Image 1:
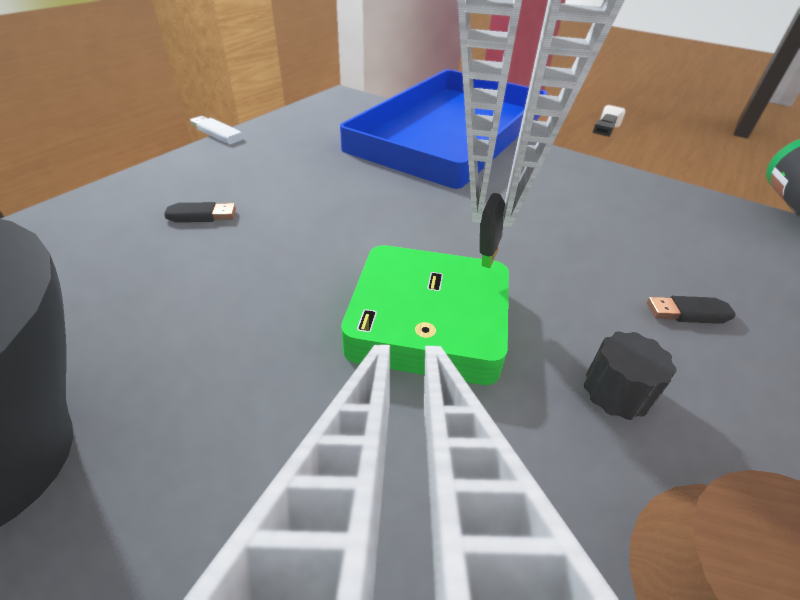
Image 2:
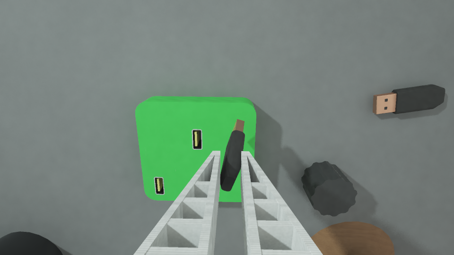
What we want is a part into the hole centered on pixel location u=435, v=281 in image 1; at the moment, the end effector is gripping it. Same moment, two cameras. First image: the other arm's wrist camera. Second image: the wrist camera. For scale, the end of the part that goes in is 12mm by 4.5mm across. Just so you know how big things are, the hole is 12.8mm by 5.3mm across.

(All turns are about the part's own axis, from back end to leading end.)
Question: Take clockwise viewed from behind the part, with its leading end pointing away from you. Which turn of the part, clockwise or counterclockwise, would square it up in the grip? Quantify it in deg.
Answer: 15° counterclockwise
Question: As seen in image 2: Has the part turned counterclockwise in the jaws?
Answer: no
